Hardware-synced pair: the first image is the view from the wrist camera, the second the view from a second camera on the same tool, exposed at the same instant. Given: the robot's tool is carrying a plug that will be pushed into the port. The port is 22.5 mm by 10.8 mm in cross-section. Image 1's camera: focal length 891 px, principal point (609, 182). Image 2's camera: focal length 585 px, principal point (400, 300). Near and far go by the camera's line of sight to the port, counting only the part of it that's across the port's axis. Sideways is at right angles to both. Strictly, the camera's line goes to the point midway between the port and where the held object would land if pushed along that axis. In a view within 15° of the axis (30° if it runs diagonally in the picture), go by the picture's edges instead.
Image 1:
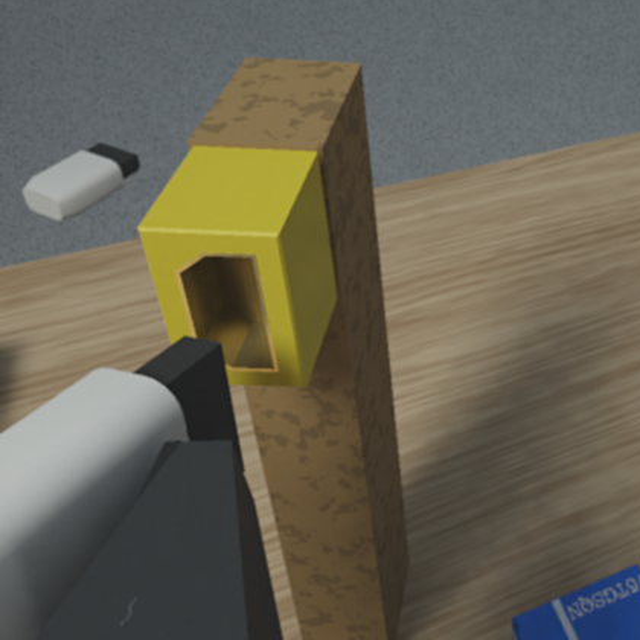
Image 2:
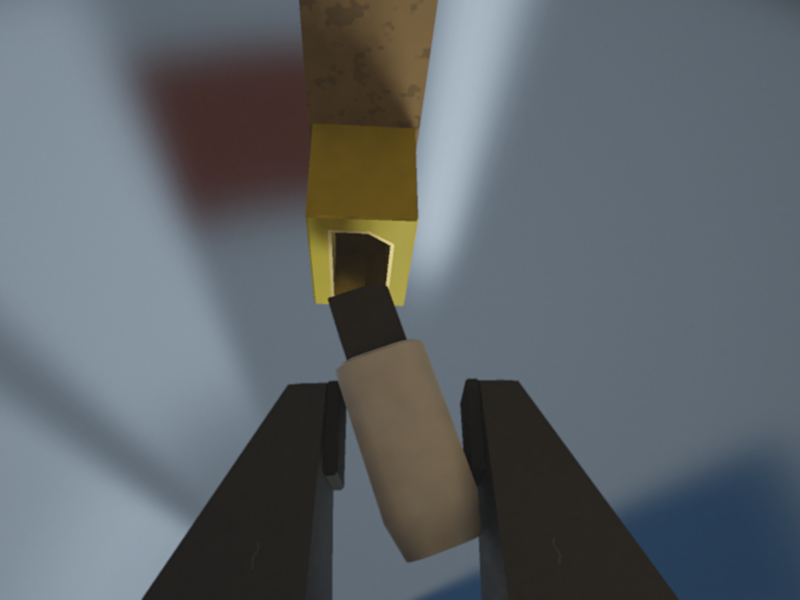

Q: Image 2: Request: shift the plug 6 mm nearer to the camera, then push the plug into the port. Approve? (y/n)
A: No. That move goes the wrong way. Tilt the plug's tail end 19° to the left and 11° nearer to the camera, pivoting on its tip. Turn it 5° clockwise, as seen from its tail end. Move the plug 6 mm further from the camera. Then push it straight in.

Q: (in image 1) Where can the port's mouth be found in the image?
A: (227, 314)

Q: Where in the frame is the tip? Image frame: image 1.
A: (205, 401)

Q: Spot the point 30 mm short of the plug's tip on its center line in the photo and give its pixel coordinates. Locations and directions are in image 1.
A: (17, 557)

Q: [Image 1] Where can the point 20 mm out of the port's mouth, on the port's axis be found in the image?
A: (175, 419)

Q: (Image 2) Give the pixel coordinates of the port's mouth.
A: (360, 267)

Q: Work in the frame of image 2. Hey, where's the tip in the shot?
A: (360, 307)

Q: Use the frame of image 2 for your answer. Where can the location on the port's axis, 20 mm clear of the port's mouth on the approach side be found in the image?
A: (358, 362)

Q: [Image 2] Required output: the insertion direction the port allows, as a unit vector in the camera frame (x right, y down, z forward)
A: [-0.01, -0.87, 0.49]

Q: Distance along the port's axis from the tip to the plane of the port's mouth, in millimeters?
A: 12 mm

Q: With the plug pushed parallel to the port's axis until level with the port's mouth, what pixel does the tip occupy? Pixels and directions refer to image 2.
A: (361, 251)

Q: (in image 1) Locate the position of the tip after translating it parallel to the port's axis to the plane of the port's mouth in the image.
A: (232, 341)
